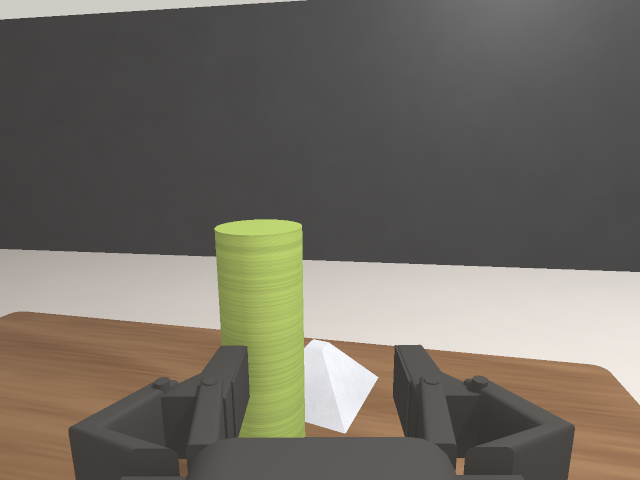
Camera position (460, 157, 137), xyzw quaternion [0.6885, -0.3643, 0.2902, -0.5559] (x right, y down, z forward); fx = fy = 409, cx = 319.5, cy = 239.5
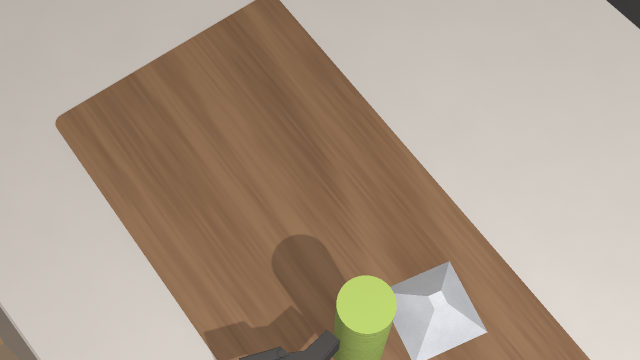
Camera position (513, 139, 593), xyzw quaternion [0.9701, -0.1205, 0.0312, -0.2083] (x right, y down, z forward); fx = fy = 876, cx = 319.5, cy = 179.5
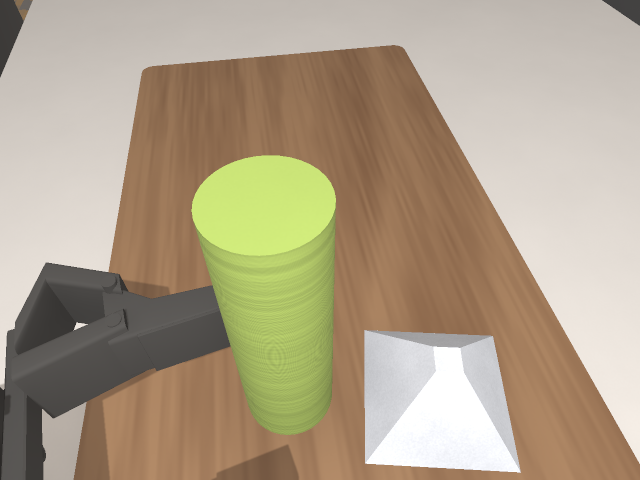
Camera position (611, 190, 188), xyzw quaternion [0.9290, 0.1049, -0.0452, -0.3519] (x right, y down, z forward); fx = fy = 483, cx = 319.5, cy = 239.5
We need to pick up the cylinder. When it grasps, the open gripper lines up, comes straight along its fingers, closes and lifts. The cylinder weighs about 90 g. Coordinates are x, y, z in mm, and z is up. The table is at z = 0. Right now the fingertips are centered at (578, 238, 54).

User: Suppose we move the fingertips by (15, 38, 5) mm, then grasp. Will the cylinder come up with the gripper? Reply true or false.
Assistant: true

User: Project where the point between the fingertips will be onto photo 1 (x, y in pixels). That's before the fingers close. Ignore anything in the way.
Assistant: (271, 322)
